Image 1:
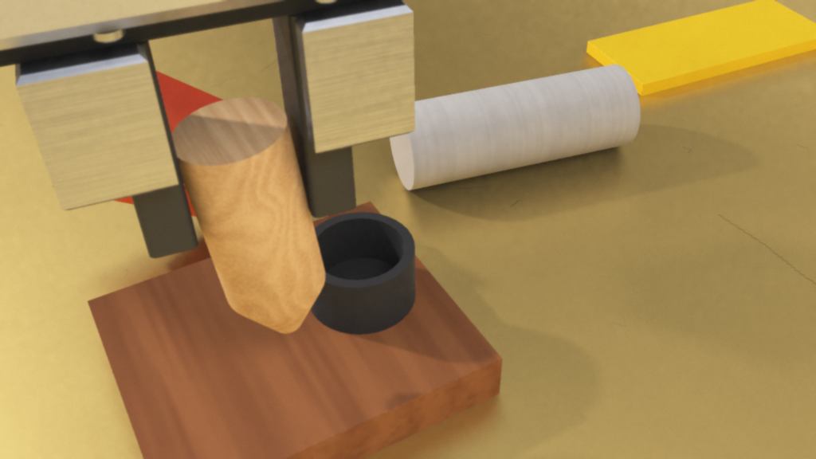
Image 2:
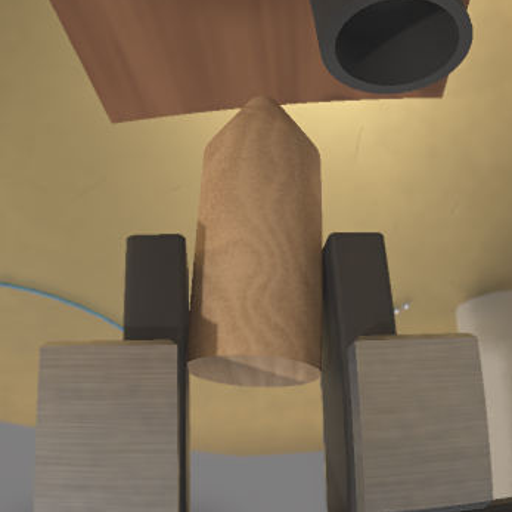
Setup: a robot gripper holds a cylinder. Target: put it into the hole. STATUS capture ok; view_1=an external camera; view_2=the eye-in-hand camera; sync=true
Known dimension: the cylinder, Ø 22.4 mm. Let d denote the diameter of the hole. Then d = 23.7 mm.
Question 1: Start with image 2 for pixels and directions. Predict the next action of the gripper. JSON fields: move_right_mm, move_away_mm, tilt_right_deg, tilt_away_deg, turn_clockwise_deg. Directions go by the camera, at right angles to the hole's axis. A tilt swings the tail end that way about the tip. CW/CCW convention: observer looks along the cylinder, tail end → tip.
{"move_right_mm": 28.0, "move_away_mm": -11.8, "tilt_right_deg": 5, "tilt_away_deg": 3, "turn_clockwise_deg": 0}
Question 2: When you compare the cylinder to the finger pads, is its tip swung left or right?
right
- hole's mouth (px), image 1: [358, 247]
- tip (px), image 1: [288, 322]
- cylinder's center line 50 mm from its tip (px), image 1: [234, 148]
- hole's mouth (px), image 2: [397, 44]
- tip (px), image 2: [263, 106]
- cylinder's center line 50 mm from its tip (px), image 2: [254, 346]
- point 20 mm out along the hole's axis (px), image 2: [422, 132]
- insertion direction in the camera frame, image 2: [-0.01, -0.95, 0.31]
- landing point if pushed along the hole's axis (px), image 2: [263, 104]
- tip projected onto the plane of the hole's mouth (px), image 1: [288, 324]
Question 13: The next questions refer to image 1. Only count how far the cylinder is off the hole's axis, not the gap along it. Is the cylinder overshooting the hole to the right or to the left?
left
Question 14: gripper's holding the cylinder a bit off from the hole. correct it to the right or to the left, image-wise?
to the right
